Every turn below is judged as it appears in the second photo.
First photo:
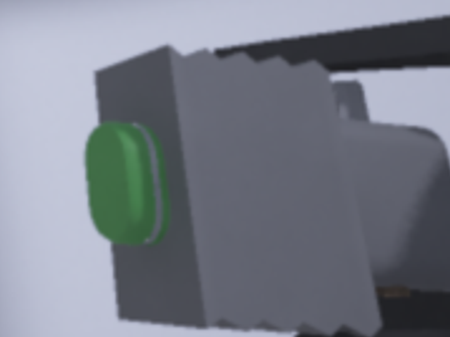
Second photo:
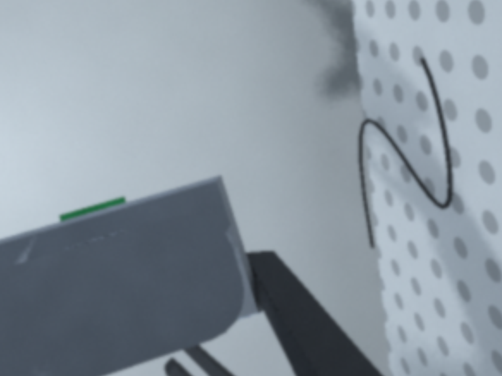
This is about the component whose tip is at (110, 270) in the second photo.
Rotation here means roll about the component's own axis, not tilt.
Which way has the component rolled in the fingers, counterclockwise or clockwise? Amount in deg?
Counterclockwise, 11.7°
